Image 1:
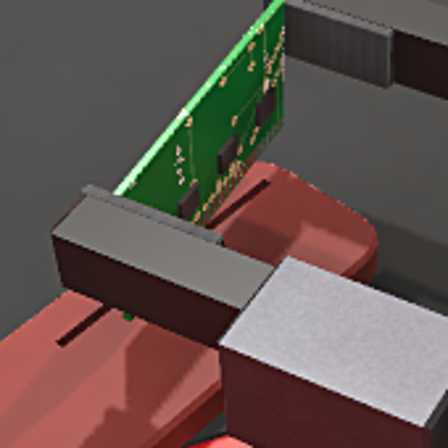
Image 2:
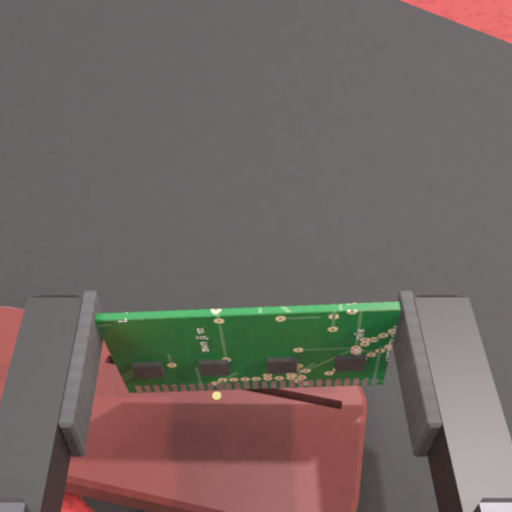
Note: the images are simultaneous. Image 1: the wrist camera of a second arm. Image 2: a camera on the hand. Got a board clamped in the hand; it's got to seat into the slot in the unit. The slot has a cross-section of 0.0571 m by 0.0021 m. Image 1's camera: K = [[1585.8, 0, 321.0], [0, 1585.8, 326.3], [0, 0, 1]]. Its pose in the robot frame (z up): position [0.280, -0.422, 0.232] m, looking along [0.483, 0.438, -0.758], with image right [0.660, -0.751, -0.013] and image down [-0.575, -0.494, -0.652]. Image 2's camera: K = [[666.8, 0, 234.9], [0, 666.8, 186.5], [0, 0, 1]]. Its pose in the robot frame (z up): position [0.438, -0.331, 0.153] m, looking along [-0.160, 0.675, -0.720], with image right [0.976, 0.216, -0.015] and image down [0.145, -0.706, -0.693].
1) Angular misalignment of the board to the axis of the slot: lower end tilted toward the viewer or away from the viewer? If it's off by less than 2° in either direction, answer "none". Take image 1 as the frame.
away
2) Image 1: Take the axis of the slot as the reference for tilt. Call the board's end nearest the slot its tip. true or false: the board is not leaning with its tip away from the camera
false
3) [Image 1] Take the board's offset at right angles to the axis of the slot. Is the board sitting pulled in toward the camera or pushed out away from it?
Pushed out away from the camera, 3.6 mm.
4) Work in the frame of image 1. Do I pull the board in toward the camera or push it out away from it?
Pull it in toward the camera, 3.6 mm.
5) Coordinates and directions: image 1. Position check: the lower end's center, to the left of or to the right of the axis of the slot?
right
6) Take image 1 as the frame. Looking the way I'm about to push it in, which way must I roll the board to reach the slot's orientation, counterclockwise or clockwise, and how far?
Clockwise, 12°.
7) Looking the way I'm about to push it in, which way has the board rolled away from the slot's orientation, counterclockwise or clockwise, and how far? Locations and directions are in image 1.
Counterclockwise, 12°.
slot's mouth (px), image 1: (168, 259)
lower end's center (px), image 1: (207, 217)
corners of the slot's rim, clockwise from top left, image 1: (56, 341), (262, 179), (270, 184), (64, 346)
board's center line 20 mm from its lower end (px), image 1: (203, 147)
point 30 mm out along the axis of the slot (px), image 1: (153, 144)
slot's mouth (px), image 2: (220, 381)
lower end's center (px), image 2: (254, 385)
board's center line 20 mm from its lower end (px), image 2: (249, 345)
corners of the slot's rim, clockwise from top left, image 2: (109, 355), (340, 400), (339, 409), (106, 362)
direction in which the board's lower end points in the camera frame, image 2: [0.07, 0.64, 0.77]
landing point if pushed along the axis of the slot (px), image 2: (254, 399)
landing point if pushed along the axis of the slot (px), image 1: (209, 241)
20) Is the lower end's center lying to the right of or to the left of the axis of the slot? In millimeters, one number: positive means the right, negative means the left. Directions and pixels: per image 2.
7.8
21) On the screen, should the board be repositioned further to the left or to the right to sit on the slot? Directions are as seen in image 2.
It should be repositioned further to the left.
